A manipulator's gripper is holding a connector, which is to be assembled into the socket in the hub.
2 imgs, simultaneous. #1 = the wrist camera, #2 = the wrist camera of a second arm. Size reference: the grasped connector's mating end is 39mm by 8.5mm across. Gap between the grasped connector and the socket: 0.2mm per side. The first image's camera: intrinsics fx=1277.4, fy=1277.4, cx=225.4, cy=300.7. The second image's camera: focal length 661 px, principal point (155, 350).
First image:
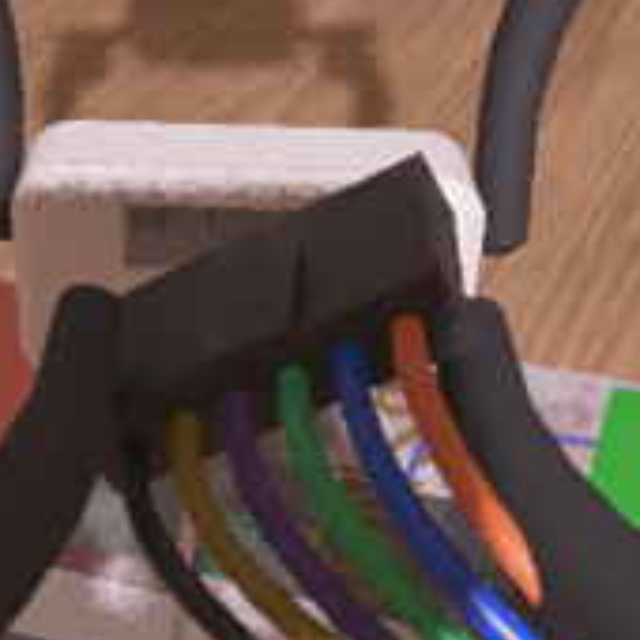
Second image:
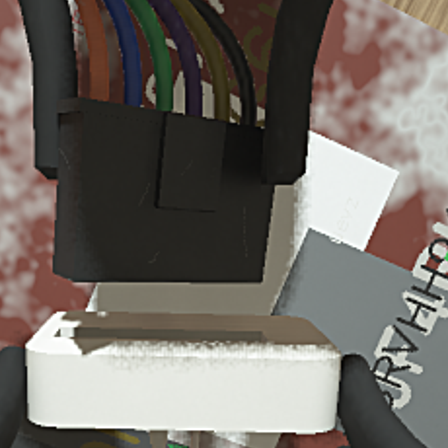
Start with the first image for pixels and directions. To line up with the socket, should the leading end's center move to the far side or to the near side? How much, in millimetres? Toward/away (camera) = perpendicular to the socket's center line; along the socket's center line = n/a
far side, 4.4 mm
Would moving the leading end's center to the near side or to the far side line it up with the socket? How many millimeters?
far side, 4.4 mm
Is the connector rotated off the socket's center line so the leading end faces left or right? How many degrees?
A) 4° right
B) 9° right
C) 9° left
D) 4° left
A
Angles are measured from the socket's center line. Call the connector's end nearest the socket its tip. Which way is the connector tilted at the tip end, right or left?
Right
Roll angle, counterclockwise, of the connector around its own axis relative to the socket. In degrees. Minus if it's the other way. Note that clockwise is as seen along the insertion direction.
32
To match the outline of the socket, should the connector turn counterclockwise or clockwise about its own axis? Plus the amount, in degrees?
clockwise, 32°
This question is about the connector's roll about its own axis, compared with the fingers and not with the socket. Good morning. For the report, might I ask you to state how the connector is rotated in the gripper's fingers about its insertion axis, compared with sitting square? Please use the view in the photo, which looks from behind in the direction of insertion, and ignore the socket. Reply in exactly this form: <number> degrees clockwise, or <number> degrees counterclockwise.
32 degrees counterclockwise
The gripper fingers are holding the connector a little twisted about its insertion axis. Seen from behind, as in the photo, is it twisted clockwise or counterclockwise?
Counterclockwise
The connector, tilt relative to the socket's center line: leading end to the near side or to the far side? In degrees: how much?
0°
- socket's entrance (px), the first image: (281, 241)
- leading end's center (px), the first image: (283, 253)
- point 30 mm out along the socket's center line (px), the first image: (285, 378)
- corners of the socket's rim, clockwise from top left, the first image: (121, 203), (445, 214), (437, 278), (122, 268)
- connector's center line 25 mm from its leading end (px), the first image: (268, 375)
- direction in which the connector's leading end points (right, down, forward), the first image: [0.10, -0.51, 0.86]
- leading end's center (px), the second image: (163, 279)
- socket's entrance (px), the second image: (161, 334)
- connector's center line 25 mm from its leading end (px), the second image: (177, 132)
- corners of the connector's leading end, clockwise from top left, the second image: (52, 273), (234, 276), (262, 283), (72, 282)
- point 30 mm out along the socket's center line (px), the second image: (164, 169)
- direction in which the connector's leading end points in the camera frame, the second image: [-0.09, 0.97, 0.24]
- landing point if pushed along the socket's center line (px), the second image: (161, 339)
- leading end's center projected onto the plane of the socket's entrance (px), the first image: (281, 209)
